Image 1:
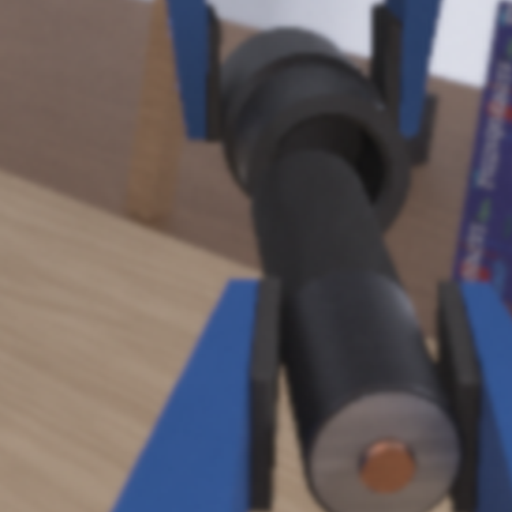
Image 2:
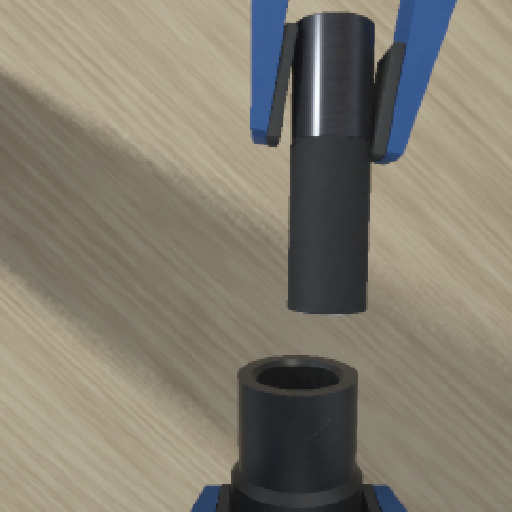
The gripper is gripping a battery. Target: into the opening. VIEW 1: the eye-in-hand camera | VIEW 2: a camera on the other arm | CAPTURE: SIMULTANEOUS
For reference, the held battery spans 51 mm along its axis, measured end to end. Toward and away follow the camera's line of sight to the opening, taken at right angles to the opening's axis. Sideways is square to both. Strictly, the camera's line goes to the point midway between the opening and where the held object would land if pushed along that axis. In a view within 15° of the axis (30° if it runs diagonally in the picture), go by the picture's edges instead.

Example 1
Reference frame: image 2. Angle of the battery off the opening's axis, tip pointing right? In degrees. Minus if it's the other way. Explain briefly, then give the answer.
Tip at [326, 310]
50 mm back along its center line: [333, 25]
If it were straight, that would be at [333, 14]
The difference has a component of 2.0 px right
At about 5.96 px/mm, that's 2.0 / 5.96 = 0.3 mm
Its back end leans asin(0.3 / 50) = 0° that way
Answer: 0

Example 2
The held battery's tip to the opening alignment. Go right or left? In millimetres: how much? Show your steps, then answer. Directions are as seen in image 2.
Tip at [326, 310], opening at [297, 373]
Gap along the axis ≈ 12.4 mm
Pushed straight in, it lands at [325, 374]
Its miss has a component of 27.6 px right
Scale that way ≈ 5.35 px/mm
Offset = 27.6 / 5.35 = 5.2 mm
Answer: 5.2 mm left

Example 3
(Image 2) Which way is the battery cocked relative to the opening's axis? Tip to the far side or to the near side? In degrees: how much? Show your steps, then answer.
If it were straight, the battery would be seen about 76° from end-on
It's seen about 84° from end-on
Its back end leans 84 - 76 = 8° to the far side, so its tip points to the near side
Answer: 8 deg to the near side

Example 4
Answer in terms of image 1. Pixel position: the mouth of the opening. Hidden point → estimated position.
[330, 176]

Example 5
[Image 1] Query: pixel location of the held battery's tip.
[306, 202]

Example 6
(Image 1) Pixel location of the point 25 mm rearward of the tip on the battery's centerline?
[338, 307]

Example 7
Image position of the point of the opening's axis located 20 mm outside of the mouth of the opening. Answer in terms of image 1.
[359, 225]

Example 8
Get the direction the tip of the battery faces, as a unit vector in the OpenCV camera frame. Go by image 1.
[-0.12, -0.25, 0.96]

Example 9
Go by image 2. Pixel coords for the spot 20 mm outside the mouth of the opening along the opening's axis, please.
[298, 268]

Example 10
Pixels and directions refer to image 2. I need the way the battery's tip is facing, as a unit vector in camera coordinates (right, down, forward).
[-0.02, 0.99, 0.11]

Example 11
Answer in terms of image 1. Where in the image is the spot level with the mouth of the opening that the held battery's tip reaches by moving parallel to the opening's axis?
[292, 173]

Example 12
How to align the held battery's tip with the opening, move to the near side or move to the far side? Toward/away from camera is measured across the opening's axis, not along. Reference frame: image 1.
far side

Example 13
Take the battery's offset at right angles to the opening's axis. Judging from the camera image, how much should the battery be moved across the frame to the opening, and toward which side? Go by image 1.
4.3 mm toward the right

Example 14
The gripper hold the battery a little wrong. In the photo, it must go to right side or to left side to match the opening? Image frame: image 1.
Right side
